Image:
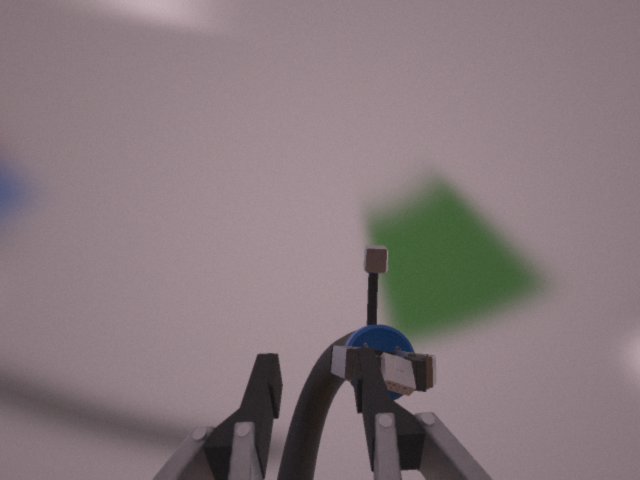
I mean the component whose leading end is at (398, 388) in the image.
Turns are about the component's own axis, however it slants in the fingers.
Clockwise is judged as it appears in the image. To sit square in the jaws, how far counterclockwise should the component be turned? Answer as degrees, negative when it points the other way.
+16

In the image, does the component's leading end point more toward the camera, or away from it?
Toward

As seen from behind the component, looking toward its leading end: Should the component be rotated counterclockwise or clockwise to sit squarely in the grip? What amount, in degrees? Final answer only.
Clockwise, 16°

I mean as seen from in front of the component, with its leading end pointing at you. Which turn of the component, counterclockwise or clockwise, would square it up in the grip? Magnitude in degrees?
Counterclockwise, 16°

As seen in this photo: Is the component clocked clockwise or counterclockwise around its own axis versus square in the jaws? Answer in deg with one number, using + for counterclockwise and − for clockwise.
-16
